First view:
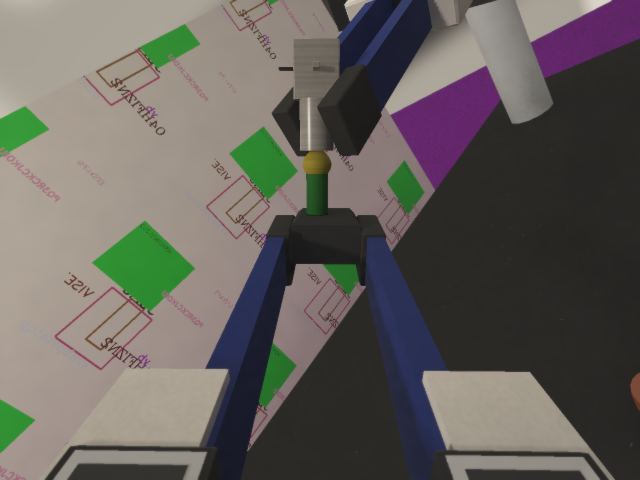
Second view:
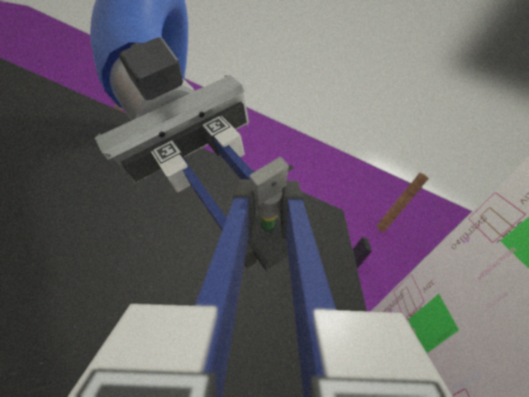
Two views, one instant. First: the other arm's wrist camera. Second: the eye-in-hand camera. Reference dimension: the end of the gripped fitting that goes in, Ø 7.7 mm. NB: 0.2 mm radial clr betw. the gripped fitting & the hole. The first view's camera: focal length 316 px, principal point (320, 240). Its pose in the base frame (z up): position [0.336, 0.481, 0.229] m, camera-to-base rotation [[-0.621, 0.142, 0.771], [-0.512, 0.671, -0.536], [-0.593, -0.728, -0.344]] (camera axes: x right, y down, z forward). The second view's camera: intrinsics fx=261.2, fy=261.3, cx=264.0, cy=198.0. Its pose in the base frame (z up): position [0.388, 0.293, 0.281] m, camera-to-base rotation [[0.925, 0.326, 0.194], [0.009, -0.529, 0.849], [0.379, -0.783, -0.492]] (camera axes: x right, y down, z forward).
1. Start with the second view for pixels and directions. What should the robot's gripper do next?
It's lined up and straight, so push it straight in.
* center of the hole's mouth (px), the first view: (317, 214)
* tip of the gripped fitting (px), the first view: (317, 213)
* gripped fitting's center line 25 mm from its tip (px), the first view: (316, 142)
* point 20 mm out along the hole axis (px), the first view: (317, 157)
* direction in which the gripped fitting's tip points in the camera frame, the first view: [0.00, 0.97, 0.25]
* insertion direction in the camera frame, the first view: [0.00, 0.97, 0.24]
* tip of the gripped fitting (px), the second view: (268, 223)
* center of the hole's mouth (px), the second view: (268, 224)
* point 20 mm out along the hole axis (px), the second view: (268, 210)
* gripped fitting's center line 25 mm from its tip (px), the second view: (268, 205)
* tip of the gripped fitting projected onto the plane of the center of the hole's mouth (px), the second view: (268, 224)
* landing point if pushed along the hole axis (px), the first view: (317, 214)
